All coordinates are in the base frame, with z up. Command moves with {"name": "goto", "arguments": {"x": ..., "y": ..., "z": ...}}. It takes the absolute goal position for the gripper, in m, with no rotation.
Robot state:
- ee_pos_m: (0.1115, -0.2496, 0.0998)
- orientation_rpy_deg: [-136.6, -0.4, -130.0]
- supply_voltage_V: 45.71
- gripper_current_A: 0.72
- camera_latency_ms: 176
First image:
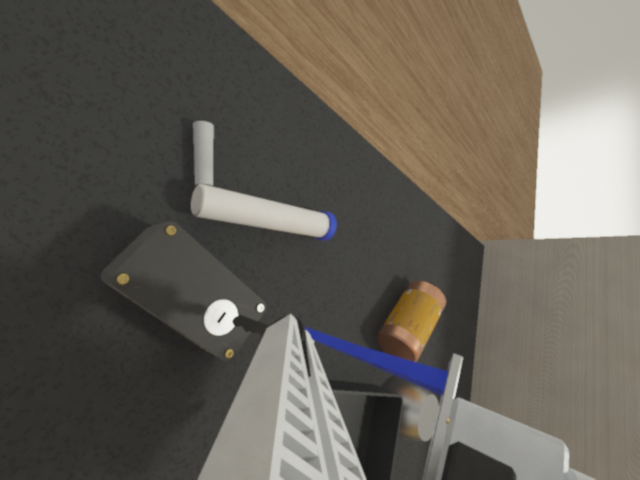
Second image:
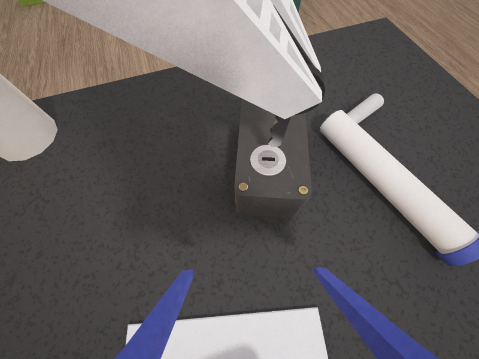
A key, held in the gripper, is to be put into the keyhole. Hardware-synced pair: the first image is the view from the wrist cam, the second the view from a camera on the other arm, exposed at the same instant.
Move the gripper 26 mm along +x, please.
{"name": "goto", "arguments": {"x": 0.1375, "y": -0.2496, "z": 0.0998}}
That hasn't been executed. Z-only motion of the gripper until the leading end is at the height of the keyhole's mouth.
{"name": "goto", "arguments": {"x": 0.1115, "y": -0.2496, "z": 0.0844}}
